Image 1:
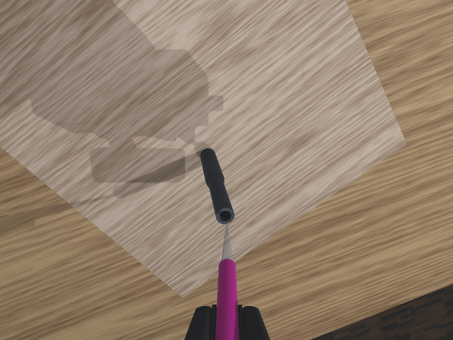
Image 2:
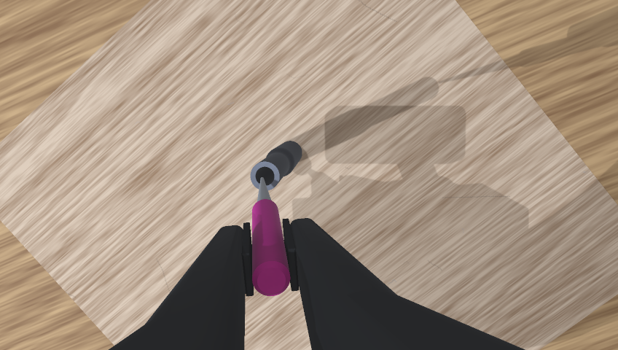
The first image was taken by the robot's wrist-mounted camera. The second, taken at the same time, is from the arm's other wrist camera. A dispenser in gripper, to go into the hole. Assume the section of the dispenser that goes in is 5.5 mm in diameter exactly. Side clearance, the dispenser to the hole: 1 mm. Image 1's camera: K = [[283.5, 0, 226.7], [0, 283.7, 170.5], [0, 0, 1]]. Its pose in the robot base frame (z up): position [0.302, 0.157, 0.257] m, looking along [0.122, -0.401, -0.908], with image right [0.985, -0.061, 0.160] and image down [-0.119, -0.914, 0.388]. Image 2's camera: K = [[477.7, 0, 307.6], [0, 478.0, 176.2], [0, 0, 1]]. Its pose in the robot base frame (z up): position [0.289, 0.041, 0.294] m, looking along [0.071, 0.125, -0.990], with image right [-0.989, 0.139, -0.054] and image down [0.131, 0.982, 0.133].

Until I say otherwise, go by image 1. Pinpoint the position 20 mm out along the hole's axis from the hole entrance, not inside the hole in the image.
(230, 235)
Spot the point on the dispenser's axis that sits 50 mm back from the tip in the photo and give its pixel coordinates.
(227, 278)
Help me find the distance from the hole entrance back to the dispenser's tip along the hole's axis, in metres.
0.0076 m
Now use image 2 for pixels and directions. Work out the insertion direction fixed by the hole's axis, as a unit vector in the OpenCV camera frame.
[0.05, -0.13, 0.99]
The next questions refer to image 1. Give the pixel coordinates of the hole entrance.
(225, 216)
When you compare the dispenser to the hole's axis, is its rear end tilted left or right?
left
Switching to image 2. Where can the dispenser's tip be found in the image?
(262, 178)
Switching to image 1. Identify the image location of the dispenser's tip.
(227, 223)
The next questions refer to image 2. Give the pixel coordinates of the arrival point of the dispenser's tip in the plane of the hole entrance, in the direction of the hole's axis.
(265, 175)
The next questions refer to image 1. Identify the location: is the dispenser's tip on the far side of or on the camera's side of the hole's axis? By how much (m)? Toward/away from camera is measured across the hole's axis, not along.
far side, 0.0002 m
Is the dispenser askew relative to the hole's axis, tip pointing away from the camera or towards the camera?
away
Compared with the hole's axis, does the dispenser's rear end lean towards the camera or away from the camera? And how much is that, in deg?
towards, 8 degrees
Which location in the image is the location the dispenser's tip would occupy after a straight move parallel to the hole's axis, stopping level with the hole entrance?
(225, 216)
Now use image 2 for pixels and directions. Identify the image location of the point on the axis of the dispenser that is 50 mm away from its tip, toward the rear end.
(266, 220)
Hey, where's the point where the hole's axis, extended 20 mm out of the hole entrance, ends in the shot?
(256, 183)
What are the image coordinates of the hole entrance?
(264, 176)
